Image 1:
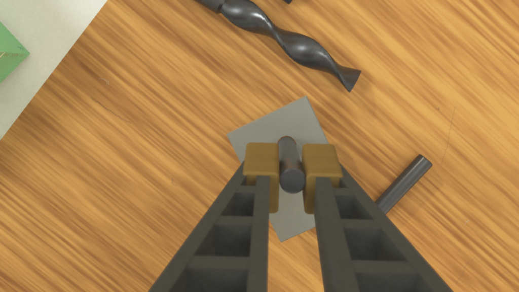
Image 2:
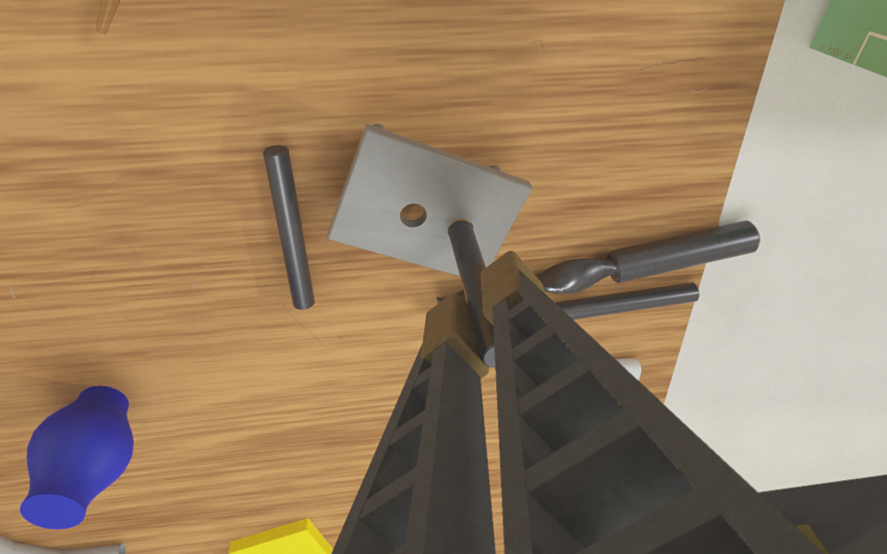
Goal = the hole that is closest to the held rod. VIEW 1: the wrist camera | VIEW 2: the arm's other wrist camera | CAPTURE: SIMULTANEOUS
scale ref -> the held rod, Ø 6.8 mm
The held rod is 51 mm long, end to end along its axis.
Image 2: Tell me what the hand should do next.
It's lined up and straight, so slide it straight in.

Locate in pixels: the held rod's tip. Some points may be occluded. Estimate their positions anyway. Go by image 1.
x=286, y=146

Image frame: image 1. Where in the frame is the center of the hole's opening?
x=286, y=145

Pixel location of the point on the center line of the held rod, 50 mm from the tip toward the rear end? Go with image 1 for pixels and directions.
x=292, y=180

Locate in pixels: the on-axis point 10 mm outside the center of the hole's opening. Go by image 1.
x=287, y=150

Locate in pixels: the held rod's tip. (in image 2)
x=460, y=230

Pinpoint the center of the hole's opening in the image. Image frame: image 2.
x=460, y=230

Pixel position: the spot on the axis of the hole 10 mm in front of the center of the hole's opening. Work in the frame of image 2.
x=466, y=249

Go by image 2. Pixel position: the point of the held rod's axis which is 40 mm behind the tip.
x=488, y=321

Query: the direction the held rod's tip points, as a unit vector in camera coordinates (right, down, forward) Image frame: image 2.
[-0.13, -0.56, 0.82]

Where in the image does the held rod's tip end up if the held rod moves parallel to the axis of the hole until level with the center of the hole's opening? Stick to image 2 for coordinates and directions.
x=460, y=230

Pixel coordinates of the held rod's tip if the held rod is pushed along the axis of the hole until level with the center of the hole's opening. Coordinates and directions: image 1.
x=286, y=145
